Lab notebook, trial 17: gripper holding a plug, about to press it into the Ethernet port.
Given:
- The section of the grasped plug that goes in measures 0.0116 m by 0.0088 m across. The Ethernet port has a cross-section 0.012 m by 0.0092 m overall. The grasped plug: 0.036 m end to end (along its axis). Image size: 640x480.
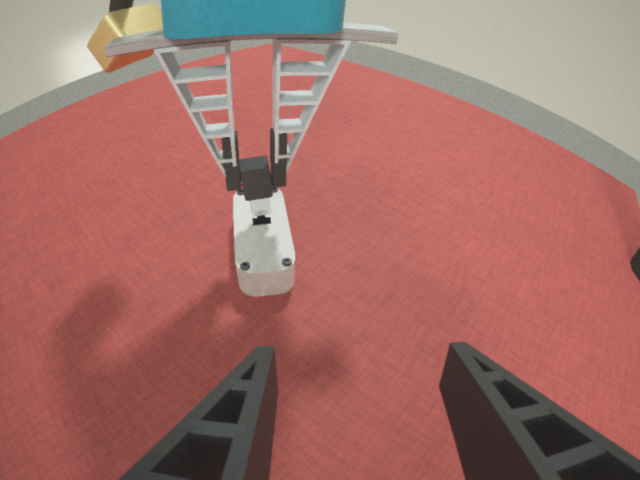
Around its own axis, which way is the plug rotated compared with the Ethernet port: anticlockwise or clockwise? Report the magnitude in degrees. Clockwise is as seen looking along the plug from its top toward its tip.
0°
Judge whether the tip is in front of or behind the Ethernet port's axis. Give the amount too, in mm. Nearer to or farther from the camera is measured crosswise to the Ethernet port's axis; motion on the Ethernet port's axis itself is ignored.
0.8 mm in front
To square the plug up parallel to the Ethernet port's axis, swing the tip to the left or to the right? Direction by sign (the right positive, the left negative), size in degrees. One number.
-5
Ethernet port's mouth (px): x=261, y=220
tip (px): x=261, y=212
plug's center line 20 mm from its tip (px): x=257, y=186
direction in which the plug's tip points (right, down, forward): [0.01, 0.71, 0.71]
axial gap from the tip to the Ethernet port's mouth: 7.9 mm
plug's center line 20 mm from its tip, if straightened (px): x=260, y=185
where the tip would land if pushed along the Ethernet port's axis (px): x=261, y=221
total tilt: 5°
